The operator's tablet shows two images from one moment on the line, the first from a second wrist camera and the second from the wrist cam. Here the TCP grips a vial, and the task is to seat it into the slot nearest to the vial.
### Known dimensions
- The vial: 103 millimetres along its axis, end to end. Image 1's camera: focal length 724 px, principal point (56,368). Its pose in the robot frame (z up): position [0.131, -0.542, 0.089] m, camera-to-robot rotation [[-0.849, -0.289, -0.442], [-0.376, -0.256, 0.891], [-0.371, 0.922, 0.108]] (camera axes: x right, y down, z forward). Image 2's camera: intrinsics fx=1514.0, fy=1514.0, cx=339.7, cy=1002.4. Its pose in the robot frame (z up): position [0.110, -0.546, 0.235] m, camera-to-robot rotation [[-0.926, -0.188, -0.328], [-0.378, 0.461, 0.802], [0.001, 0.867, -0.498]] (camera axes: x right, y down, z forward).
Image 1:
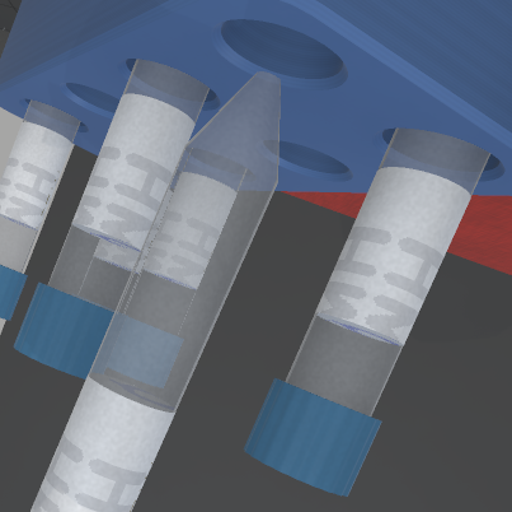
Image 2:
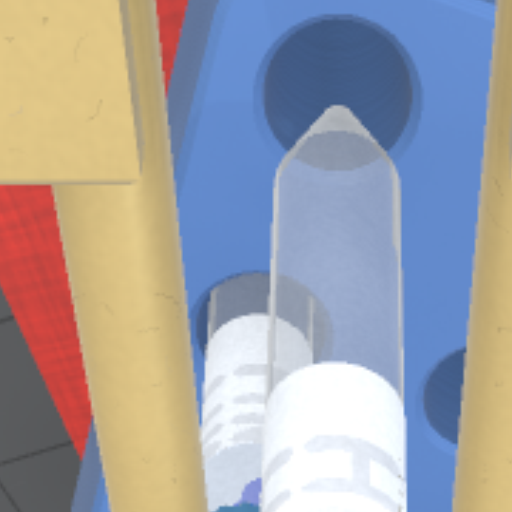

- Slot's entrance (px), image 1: (277,57)
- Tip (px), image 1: (268,77)
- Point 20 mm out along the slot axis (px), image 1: (223,187)
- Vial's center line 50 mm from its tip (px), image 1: (134,387)
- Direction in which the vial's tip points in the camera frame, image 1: [0.38, -0.91, -0.16]
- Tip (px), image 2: (337,120)
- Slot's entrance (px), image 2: (337,104)
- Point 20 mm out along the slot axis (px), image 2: (337,202)
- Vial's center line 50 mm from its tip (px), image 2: (334,414)
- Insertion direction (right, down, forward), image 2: [0.00, -0.87, 0.50]
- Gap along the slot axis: 2.9 mm
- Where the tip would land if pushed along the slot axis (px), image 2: (337,106)
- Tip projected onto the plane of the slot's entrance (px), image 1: (276,57)
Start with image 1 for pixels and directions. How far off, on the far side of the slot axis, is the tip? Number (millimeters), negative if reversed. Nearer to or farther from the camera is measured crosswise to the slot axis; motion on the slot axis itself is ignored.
0.3
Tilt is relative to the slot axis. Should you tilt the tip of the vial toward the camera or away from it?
away
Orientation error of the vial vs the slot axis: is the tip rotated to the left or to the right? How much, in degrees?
Right, 1 degree
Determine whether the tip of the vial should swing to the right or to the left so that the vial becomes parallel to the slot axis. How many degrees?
Left, 1 degree
